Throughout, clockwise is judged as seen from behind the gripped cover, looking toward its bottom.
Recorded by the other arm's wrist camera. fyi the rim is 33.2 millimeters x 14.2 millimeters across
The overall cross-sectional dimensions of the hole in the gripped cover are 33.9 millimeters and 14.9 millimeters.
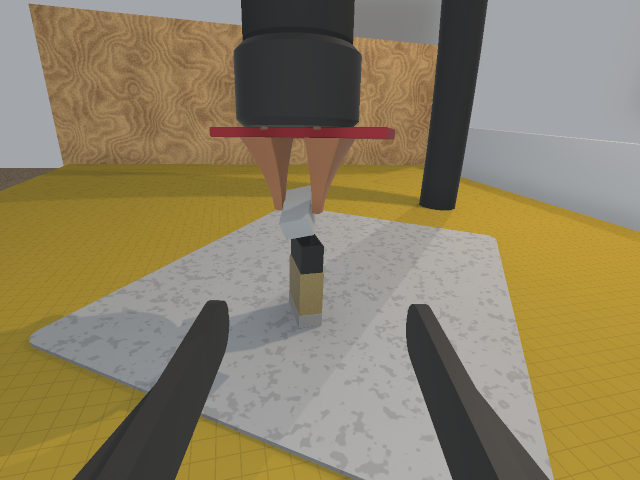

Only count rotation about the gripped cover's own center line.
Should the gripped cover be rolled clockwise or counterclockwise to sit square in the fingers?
clockwise
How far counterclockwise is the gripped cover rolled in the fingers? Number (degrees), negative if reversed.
16
